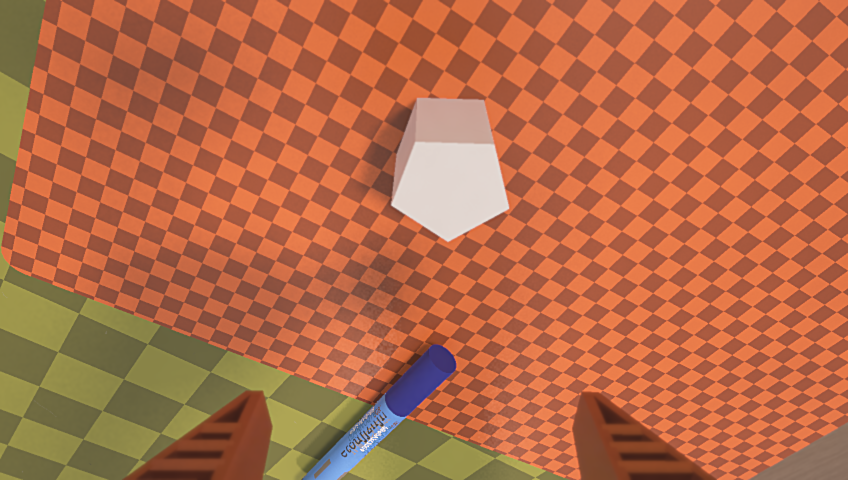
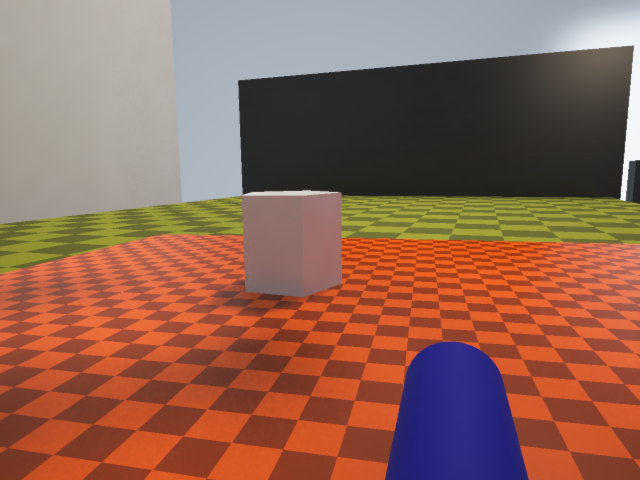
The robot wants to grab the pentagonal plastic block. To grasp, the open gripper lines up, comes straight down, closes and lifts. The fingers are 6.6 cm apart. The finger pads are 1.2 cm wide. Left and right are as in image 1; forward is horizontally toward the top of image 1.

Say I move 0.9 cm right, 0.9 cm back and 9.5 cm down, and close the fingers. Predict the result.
It slips out as the fingers close.

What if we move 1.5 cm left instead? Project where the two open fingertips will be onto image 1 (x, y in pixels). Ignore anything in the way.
(200, 408) and (508, 410)

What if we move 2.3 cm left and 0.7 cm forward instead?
(151, 387) and (471, 388)
